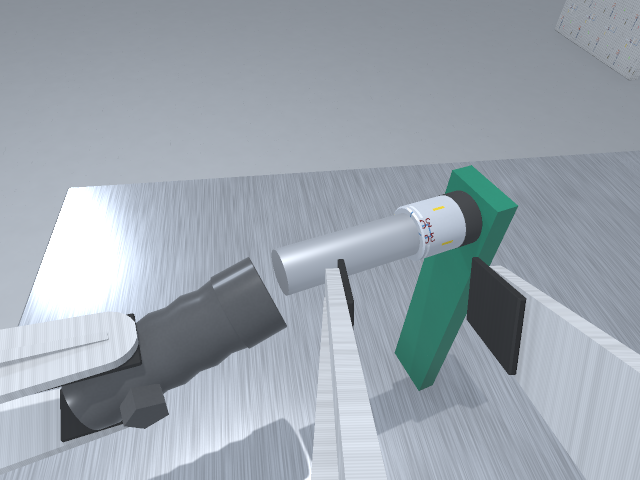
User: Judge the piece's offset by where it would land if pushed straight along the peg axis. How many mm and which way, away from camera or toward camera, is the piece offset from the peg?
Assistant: 8.1 mm away from the camera.

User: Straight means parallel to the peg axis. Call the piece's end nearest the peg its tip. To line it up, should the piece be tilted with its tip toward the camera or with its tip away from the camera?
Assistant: Tilt it 10° with its tip away from the camera.

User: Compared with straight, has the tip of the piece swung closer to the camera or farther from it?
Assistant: closer

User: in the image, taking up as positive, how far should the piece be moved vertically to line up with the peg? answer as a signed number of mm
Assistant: +5.1 mm

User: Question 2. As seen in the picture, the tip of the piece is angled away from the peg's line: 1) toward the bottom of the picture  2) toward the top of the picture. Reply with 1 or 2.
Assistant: 2

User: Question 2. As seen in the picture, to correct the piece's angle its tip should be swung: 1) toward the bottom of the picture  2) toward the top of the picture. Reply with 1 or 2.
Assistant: 1

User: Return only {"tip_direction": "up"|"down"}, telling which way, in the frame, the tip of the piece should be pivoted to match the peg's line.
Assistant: {"tip_direction": "down"}
